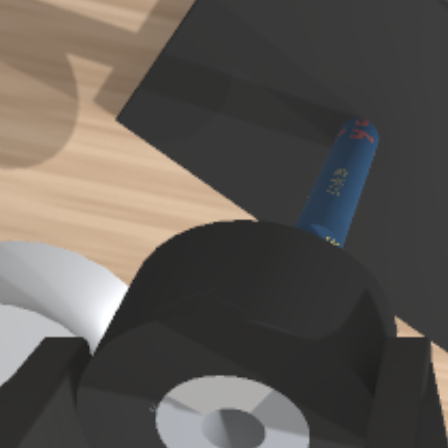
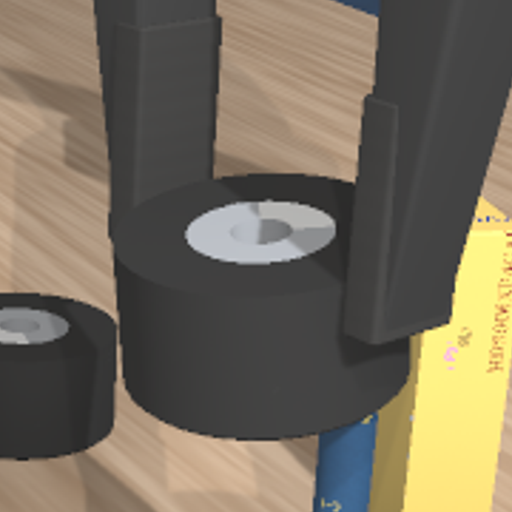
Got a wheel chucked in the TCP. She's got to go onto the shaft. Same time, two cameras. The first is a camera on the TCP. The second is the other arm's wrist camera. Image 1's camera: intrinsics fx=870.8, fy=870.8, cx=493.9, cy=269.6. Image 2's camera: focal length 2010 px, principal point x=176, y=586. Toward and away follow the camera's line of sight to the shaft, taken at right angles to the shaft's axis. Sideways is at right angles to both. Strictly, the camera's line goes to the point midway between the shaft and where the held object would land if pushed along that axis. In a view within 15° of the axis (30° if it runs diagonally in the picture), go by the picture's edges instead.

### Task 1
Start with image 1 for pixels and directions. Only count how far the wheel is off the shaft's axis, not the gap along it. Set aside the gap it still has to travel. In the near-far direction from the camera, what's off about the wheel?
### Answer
It's too far from the camera.
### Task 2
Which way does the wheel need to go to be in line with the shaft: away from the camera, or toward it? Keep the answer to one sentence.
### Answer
It needs to go toward the camera.
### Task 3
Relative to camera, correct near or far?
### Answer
Near
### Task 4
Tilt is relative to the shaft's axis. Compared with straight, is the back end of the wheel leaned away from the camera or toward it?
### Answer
Away from the camera
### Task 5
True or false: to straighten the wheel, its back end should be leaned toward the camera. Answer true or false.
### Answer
true
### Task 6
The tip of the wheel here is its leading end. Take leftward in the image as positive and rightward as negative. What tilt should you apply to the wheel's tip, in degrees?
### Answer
-4°
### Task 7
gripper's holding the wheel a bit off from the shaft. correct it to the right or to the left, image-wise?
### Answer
to the right
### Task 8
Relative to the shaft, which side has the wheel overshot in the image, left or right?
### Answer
Left
